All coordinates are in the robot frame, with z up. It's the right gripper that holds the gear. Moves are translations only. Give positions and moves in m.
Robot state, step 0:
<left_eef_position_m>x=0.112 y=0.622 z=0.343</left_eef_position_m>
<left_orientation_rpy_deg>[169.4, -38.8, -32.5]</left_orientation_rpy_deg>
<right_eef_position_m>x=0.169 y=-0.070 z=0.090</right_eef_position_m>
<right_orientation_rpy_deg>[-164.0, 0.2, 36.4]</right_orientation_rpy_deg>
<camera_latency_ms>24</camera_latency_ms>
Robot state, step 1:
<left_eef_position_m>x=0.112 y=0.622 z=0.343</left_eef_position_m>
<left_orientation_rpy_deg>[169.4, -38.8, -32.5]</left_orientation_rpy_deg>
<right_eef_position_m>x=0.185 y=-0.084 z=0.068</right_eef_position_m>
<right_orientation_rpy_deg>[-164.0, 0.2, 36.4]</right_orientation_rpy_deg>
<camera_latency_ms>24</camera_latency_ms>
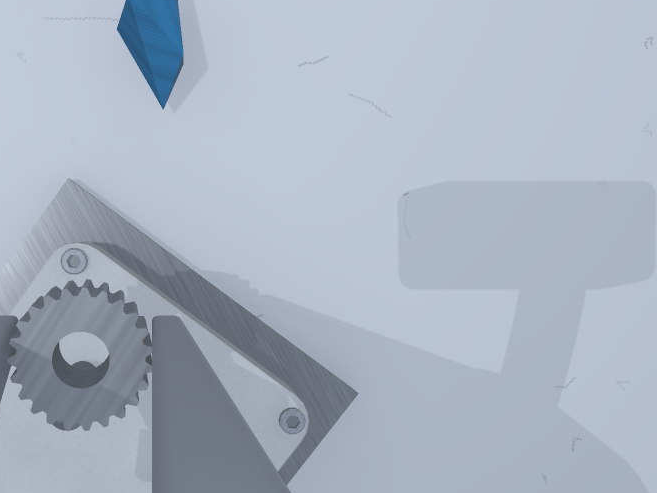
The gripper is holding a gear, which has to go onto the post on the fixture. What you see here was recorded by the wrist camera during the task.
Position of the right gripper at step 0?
x=0.169 y=-0.070 z=0.090

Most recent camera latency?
24 ms
